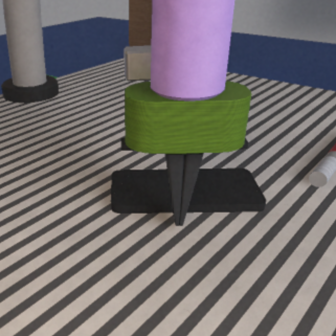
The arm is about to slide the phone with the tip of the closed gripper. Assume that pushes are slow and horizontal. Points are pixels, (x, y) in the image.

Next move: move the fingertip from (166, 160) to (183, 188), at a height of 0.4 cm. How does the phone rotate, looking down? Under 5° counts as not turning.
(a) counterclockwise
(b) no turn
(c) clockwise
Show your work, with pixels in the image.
In the image, it goes mostly down.
The center of mass is at (183, 189).
The push's line passes through the center of mass.
Pushing down, through the center of mass, slides it with almost no turn.
Answer: b
